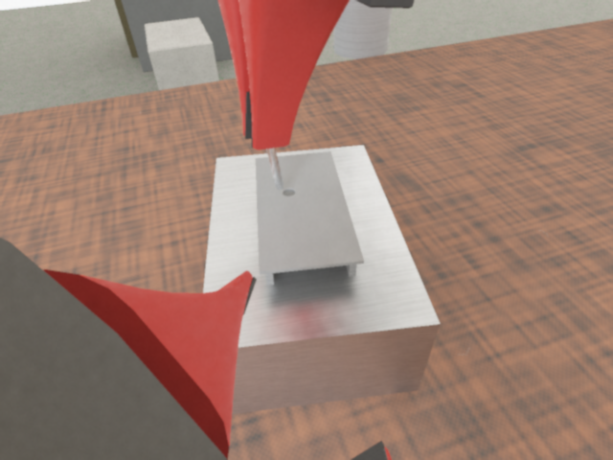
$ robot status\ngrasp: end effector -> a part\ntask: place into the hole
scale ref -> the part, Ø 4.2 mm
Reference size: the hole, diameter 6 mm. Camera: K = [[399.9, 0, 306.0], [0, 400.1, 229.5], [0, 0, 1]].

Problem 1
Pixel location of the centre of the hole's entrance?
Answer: [288, 192]

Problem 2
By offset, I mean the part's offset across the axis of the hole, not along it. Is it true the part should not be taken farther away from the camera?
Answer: No

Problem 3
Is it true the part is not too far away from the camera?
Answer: Yes

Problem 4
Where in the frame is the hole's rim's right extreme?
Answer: [294, 191]

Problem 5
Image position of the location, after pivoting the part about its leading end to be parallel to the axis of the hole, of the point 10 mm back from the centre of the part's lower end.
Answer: [278, 171]

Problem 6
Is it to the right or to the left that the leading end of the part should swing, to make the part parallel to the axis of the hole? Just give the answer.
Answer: Left

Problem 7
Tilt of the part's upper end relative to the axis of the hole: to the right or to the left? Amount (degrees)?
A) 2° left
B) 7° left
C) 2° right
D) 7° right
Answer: B

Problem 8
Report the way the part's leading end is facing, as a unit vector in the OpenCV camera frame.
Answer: [0.17, 0.82, 0.54]

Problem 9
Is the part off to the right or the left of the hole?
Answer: It's off to the left.

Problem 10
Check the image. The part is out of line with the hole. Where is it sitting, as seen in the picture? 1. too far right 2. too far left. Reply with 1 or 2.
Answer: 2

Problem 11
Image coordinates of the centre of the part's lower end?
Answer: [280, 188]

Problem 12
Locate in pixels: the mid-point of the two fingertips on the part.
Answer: [266, 141]

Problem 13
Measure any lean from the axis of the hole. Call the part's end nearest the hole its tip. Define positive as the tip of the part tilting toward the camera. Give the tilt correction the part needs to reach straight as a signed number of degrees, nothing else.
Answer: -9
